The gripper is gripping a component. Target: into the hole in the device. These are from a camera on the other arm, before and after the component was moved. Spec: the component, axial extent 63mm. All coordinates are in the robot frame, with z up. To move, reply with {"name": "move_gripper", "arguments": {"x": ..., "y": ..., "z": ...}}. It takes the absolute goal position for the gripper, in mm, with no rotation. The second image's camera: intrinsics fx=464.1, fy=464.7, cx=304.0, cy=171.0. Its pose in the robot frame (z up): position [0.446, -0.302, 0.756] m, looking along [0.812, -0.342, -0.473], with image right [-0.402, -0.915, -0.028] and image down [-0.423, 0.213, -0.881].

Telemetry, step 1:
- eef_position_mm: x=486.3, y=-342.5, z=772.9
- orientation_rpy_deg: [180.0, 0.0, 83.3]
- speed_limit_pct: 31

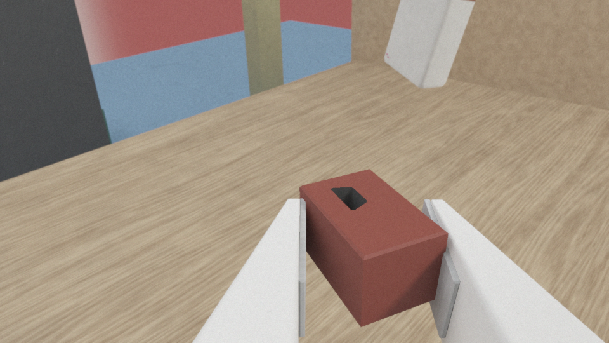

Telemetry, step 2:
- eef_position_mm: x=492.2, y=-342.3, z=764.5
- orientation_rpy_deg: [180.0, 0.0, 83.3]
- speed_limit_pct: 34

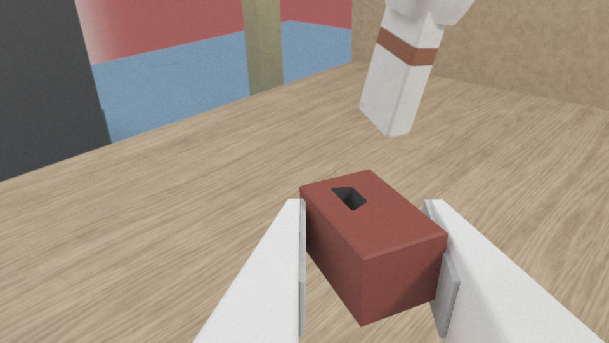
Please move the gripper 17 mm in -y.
{"name": "move_gripper", "arguments": {"x": 492.2, "y": -359.3, "z": 764.5}}
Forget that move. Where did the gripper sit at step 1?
x=486.3, y=-342.5, z=772.9
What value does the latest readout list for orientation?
[180.0, 0.0, 83.3]
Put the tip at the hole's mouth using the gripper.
{"name": "move_gripper", "arguments": {"x": 518.3, "y": -351.5, "z": 735.3}}
